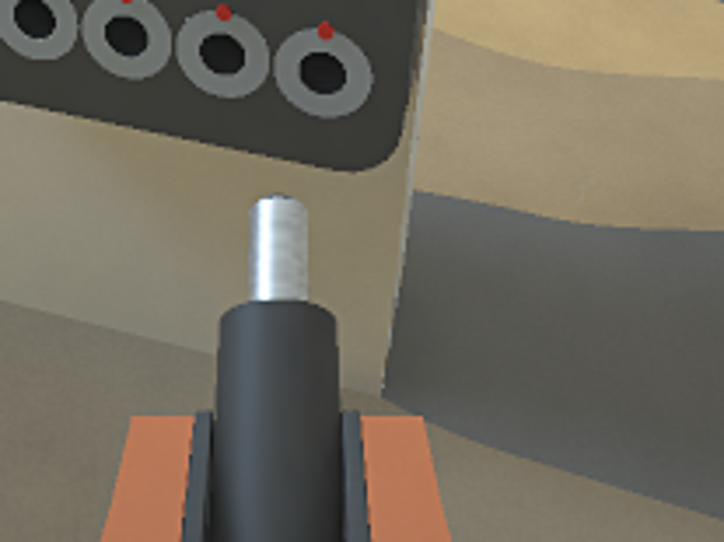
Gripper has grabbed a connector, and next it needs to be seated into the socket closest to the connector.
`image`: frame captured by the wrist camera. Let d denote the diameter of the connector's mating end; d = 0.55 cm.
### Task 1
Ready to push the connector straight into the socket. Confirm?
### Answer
No. Swing the connector's back end 19 degrees left and 20 degrees closer to the camera, pivoting on its leading end. Then guide it straight in.
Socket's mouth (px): (322, 73)
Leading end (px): (278, 204)
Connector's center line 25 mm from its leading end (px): (277, 514)
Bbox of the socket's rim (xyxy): [298, 51, 346, 94]
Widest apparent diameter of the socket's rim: 50 px
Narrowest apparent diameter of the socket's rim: 42 px
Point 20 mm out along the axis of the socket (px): (282, 181)
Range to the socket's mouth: 12.1 cm
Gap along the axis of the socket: 24 mm
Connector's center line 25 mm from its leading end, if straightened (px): (196, 431)
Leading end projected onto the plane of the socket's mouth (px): (326, 73)
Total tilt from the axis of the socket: 27 degrees
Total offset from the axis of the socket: 1 mm
